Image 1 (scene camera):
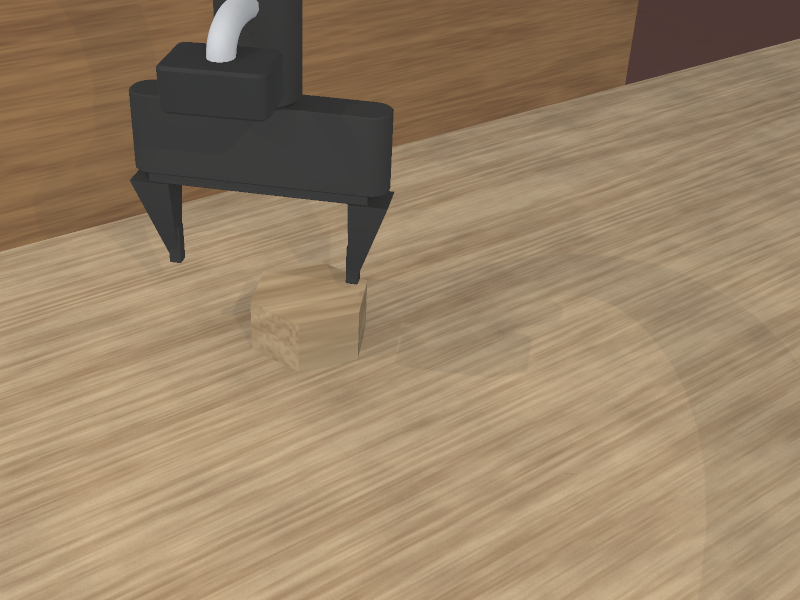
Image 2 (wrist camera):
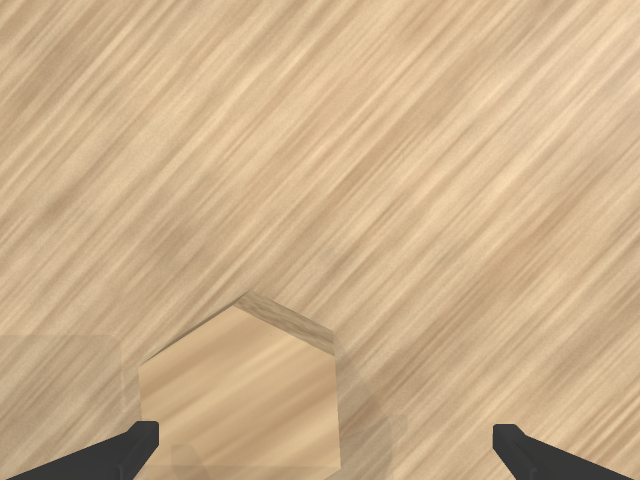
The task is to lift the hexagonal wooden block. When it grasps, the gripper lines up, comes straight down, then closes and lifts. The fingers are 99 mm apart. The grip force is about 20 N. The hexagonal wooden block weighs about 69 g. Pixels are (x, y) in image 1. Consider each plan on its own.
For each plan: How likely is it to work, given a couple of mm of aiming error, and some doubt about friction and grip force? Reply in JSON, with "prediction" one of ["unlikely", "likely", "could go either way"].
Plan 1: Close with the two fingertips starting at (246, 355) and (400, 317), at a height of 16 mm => {"prediction": "could go either way"}
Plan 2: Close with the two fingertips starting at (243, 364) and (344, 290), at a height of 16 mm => {"prediction": "likely"}
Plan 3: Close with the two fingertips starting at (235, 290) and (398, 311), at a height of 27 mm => {"prediction": "likely"}
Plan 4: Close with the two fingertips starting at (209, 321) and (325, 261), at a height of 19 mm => {"prediction": "unlikely"}
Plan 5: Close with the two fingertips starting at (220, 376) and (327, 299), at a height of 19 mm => {"prediction": "unlikely"}
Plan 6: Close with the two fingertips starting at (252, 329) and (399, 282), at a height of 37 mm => {"prediction": "unlikely"}
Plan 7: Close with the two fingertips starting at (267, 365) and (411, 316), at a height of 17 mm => {"prediction": "unlikely"}
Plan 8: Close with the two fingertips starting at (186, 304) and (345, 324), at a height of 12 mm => {"prediction": "unlikely"}
